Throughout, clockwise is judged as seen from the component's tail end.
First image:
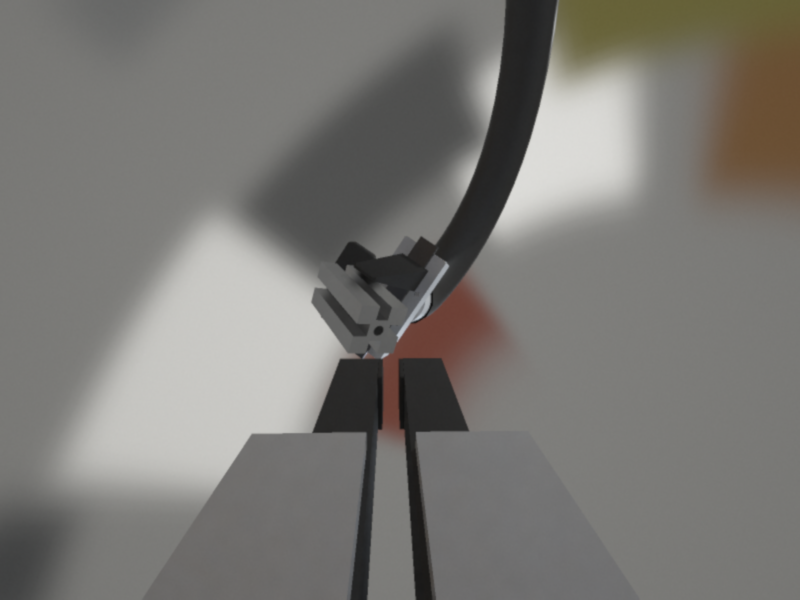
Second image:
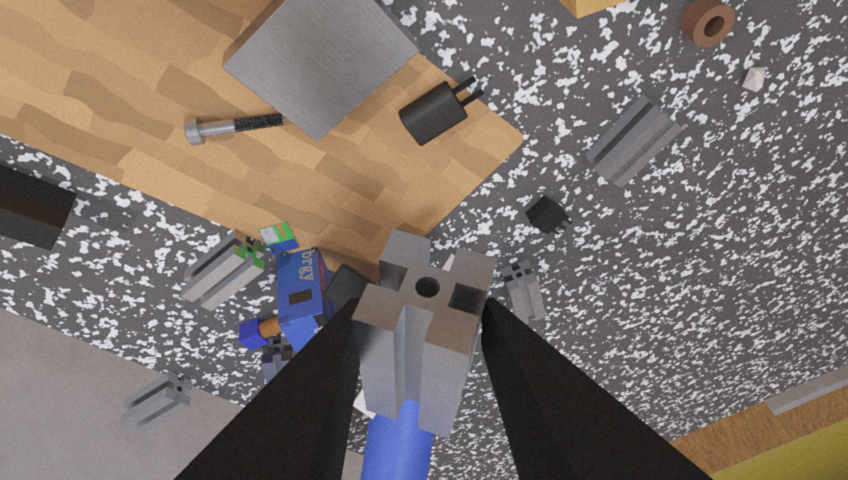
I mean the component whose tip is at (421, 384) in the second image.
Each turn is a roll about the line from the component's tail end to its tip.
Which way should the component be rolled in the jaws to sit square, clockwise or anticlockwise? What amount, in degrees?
19.6 deg anticlockwise
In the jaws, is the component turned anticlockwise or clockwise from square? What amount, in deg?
19.6 deg clockwise
